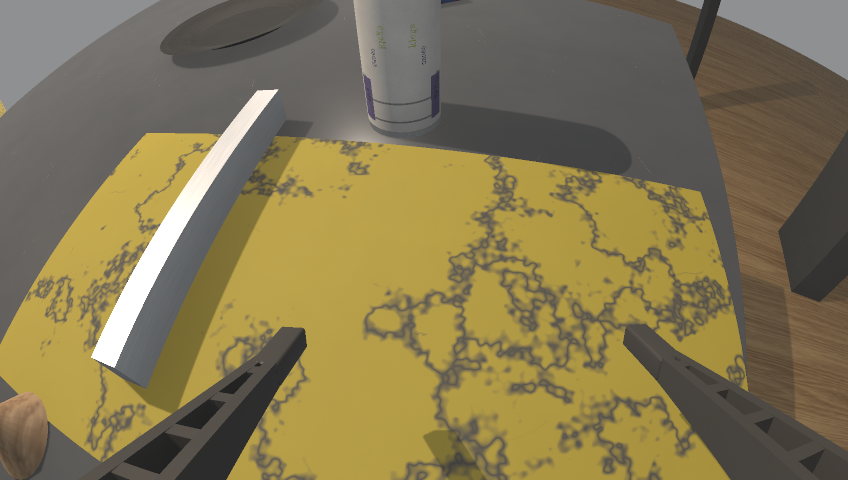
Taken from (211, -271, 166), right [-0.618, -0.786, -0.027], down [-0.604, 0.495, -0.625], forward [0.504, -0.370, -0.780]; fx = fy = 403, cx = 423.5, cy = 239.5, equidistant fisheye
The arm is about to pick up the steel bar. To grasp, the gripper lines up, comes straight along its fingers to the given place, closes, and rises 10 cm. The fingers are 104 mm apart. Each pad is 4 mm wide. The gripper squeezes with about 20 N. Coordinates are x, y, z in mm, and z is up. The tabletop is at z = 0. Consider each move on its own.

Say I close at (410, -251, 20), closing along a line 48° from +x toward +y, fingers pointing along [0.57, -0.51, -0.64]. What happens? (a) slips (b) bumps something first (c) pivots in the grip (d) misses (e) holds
e

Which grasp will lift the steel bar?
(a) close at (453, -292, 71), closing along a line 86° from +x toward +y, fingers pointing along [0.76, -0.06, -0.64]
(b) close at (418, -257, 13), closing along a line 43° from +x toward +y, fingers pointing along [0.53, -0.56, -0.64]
(b)

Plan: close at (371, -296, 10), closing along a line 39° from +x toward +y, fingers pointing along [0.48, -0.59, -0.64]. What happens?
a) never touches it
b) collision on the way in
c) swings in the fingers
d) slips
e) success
b

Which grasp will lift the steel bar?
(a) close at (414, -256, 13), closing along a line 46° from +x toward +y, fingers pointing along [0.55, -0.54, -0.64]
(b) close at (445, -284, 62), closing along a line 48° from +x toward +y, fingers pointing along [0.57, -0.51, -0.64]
(a)

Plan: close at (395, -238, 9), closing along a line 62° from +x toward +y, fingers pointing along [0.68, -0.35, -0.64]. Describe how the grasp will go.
It swings in the fingers, since they grip too far from its center of mass.

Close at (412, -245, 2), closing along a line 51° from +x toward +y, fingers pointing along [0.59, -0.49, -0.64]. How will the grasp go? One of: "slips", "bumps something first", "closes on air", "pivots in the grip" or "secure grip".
bumps something first
